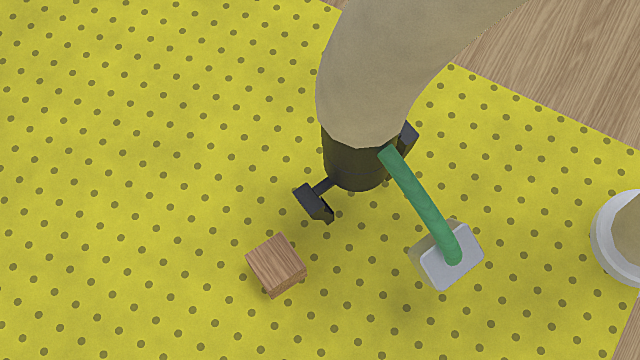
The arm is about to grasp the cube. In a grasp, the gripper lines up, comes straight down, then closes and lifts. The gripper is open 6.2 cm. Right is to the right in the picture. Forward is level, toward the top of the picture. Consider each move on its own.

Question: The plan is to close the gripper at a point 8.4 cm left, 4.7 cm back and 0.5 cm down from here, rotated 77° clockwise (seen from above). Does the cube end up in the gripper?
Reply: No

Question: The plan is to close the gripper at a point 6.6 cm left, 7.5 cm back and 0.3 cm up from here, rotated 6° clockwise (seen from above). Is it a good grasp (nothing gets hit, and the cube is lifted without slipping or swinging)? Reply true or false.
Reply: true

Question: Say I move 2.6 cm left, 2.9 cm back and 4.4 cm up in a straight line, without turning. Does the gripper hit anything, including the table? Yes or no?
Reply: No

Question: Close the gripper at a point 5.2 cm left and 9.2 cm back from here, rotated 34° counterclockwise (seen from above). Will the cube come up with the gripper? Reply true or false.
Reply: false

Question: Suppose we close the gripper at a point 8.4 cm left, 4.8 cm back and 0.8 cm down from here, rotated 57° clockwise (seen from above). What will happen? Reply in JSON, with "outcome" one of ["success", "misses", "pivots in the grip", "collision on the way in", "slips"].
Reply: {"outcome": "collision on the way in"}

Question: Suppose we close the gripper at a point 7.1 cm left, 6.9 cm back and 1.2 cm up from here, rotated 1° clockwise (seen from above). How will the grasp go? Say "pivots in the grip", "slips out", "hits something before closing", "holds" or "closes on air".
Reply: holds

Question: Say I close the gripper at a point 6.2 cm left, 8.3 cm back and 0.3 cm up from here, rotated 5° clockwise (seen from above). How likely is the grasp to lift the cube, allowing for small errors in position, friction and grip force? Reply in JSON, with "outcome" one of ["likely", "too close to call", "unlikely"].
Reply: {"outcome": "likely"}

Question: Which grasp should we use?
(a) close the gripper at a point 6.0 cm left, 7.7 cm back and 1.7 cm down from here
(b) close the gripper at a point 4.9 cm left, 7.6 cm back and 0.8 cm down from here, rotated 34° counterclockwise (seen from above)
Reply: (a)

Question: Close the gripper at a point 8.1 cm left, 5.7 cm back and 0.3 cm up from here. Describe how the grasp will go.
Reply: It's held firmly, and lifts cleanly.

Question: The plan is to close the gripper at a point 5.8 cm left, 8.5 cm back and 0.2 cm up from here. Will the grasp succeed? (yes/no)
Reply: yes

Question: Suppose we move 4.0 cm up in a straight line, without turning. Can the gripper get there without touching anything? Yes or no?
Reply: Yes
